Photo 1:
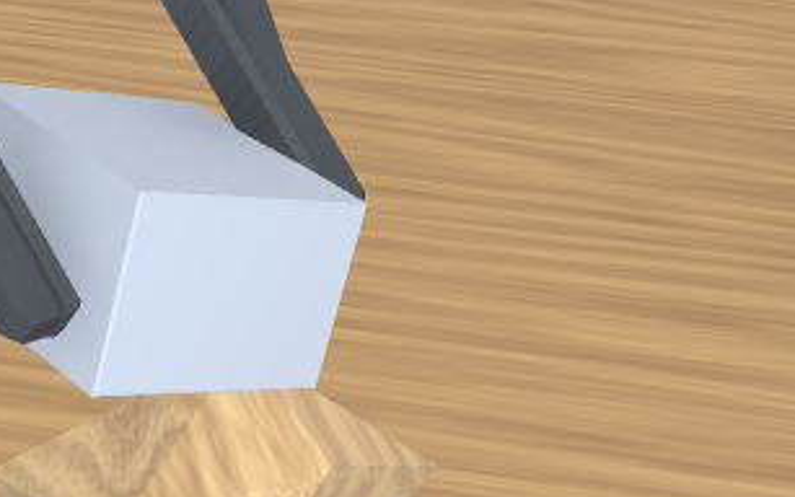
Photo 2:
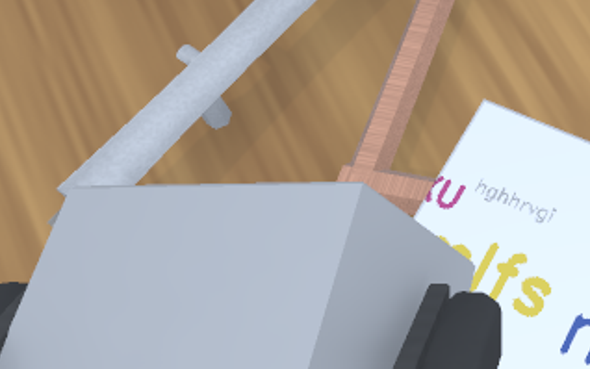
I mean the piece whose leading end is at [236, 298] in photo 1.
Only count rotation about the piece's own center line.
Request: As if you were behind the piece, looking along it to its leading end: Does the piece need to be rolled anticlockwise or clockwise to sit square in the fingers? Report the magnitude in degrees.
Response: 16° clockwise

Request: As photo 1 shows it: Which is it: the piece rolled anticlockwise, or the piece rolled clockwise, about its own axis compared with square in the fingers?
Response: Clockwise

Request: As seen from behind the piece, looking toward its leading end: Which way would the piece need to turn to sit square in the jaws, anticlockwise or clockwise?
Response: Clockwise
